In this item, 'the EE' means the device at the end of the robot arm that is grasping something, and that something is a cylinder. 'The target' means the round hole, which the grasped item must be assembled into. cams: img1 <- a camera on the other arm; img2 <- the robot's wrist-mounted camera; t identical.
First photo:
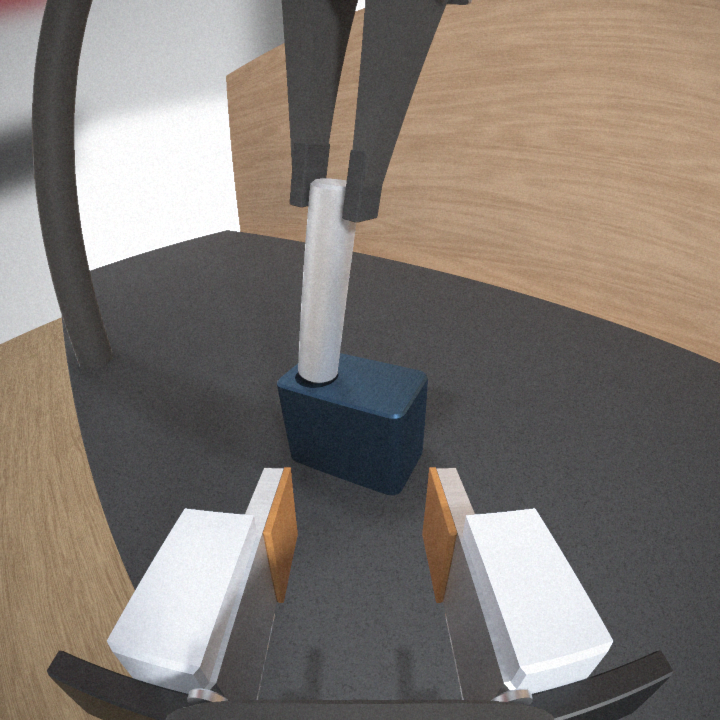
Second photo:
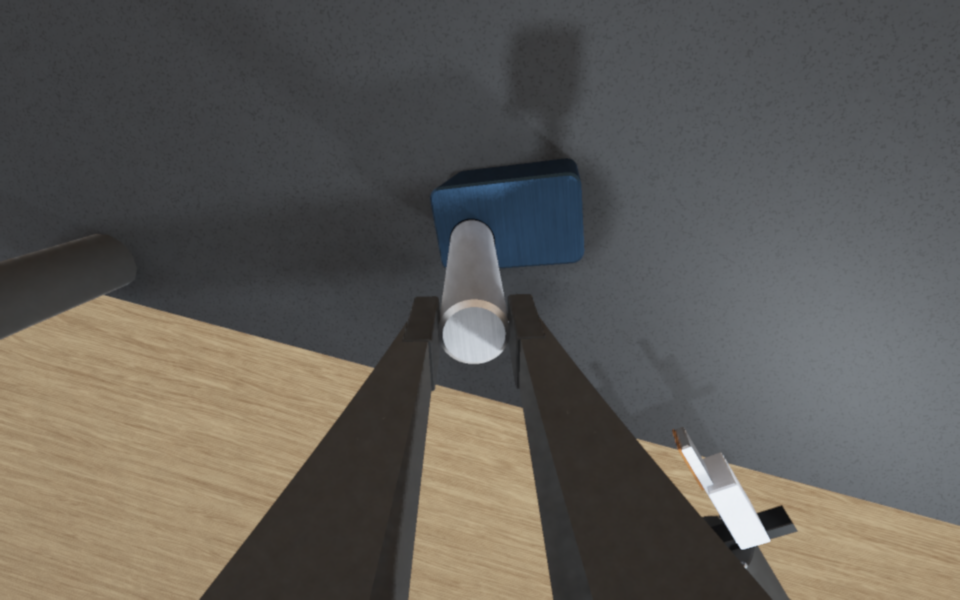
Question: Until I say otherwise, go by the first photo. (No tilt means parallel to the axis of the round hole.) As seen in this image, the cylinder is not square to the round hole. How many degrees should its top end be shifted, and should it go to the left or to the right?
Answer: 9 degrees, to the left
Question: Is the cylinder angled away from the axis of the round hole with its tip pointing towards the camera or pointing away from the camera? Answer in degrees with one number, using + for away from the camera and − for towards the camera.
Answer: 7
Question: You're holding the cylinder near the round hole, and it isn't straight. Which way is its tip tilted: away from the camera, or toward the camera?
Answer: away
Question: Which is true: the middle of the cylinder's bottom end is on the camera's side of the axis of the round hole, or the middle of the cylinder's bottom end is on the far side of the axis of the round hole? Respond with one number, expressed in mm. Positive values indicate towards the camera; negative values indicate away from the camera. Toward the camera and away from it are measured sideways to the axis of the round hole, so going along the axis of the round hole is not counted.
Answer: -0.6
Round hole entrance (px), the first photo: [316, 375]
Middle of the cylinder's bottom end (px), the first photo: [317, 372]
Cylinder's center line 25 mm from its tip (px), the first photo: [320, 341]
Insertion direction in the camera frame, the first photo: [0.04, 0.87, 0.50]
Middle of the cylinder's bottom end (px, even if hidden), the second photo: [471, 240]
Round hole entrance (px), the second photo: [472, 241]
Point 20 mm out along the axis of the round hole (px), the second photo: [466, 251]
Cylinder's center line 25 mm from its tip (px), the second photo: [472, 252]
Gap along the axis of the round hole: 2.4 mm
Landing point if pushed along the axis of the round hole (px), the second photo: [472, 239]
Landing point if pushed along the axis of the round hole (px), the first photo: [318, 375]
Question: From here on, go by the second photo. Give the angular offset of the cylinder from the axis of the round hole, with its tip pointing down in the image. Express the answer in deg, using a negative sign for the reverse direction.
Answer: 1
